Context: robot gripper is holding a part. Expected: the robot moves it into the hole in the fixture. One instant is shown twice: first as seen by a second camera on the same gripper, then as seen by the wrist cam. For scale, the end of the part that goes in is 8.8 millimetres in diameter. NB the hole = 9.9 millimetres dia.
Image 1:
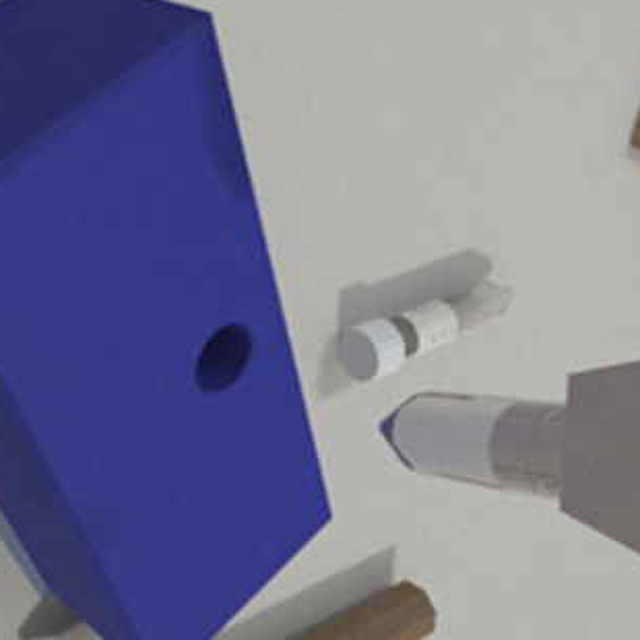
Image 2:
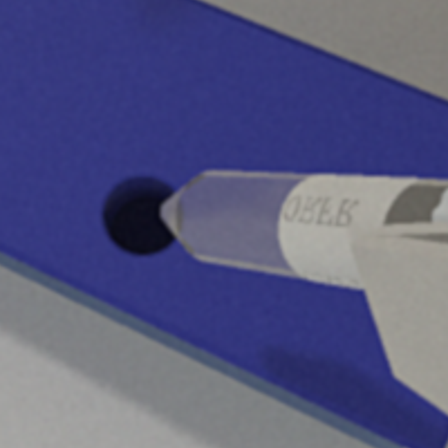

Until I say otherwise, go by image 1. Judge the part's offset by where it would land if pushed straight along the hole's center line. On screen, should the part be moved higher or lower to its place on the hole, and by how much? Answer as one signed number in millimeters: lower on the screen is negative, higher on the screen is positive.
-2.7 mm
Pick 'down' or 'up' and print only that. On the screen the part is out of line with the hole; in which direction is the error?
up
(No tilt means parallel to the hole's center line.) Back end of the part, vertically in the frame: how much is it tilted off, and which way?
11°, up
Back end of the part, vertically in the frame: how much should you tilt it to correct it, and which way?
11°, down
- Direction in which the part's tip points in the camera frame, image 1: [-0.35, -0.01, 0.94]
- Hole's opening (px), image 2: (143, 215)
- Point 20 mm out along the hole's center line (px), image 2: (139, 195)
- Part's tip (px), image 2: (170, 211)
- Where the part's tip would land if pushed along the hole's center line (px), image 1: (223, 334)
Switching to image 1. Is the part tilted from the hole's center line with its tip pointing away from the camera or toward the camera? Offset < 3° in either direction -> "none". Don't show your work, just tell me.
Away
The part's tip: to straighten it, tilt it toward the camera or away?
Toward, by 32°.
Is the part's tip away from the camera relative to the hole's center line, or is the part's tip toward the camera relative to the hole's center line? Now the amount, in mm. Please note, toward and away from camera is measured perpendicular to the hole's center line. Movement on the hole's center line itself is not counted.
Toward, 3.1 mm
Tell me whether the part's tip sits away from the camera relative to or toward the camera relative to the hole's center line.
Toward
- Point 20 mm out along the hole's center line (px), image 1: (343, 428)
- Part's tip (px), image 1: (387, 426)
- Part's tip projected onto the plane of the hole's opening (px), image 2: (169, 234)
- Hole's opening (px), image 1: (225, 359)
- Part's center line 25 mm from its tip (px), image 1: (541, 449)
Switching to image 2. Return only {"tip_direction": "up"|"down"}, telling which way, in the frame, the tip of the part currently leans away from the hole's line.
{"tip_direction": "up"}
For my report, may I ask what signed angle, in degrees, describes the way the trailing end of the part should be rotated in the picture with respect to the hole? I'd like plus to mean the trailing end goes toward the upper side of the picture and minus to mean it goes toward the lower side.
+9°
